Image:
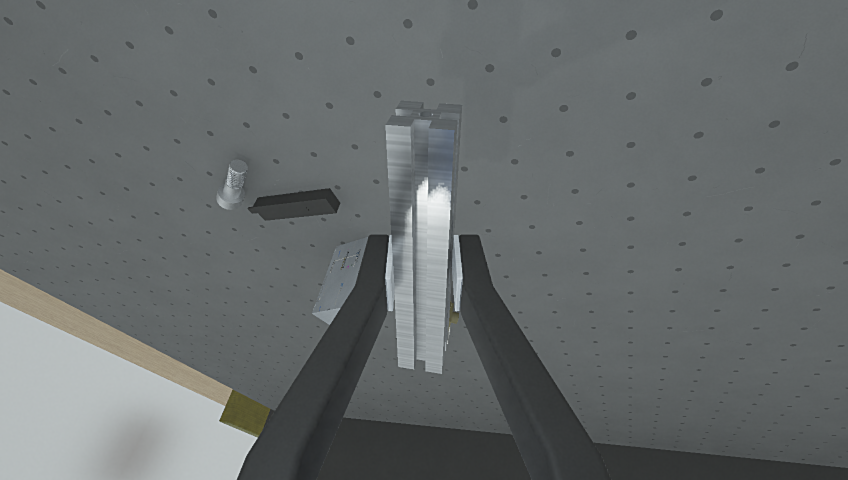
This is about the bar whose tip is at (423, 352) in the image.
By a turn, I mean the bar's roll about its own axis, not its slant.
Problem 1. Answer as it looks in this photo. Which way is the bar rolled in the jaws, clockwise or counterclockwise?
clockwise
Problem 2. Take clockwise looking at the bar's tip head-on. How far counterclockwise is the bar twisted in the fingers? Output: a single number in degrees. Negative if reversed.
10
